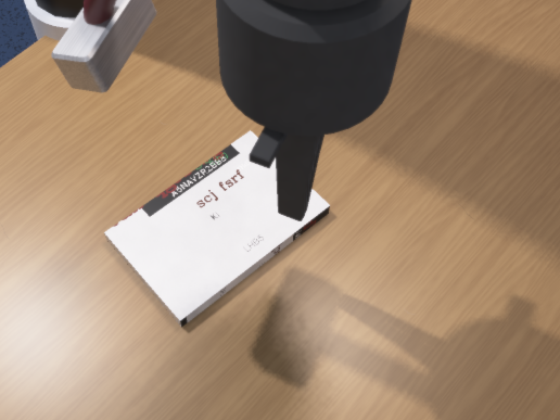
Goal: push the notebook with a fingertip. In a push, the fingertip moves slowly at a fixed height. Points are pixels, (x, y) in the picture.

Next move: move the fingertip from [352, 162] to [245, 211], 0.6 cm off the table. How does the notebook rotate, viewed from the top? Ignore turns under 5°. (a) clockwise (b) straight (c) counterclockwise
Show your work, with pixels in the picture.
In the picture, it goes mostly left.
The center of mass is at [218, 222].
The push's line passes through the center of mass.
Pushing left, through the center of mass, slides it with almost no turn.
Answer: b
